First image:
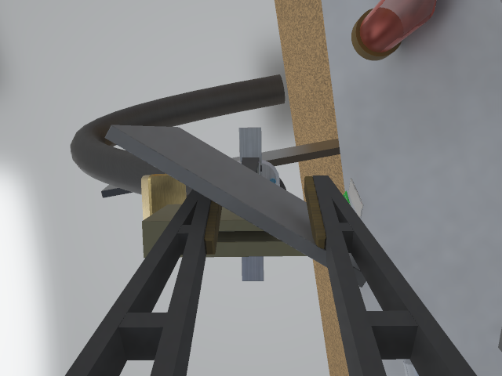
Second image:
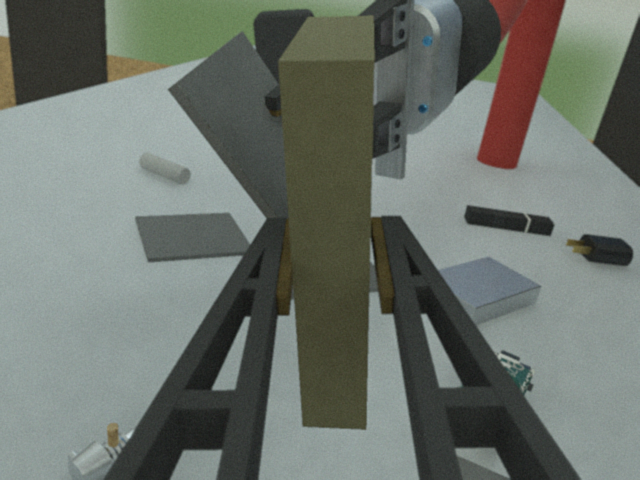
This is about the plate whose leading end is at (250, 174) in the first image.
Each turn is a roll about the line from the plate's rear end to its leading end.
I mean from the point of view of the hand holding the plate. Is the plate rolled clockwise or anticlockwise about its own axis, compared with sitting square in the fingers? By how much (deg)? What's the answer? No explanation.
clockwise, 32°
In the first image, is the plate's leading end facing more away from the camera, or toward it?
away
